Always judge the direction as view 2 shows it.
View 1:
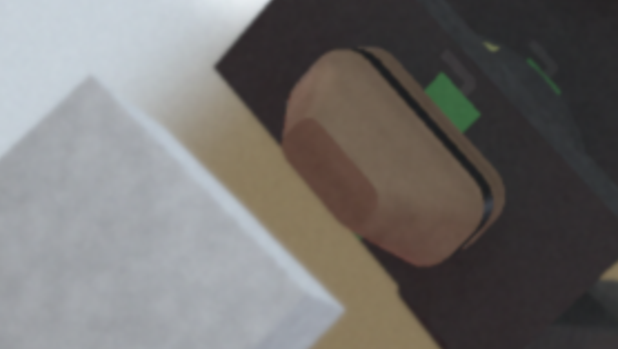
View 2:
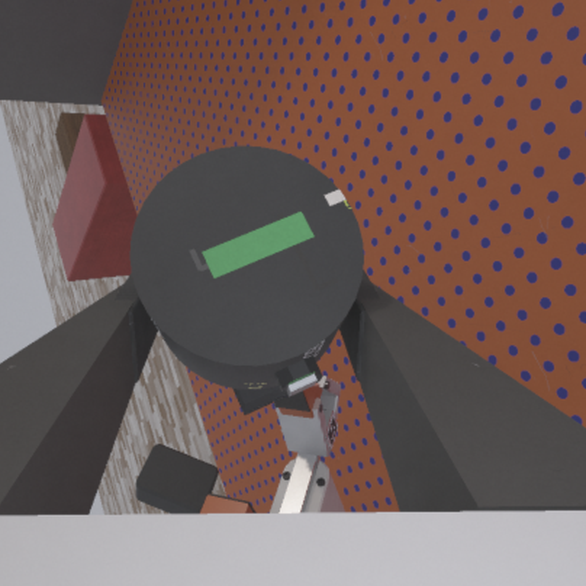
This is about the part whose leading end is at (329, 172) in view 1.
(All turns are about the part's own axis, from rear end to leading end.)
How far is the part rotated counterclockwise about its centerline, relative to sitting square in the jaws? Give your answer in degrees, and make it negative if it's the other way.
+24

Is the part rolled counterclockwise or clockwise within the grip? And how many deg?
Counterclockwise, 24°
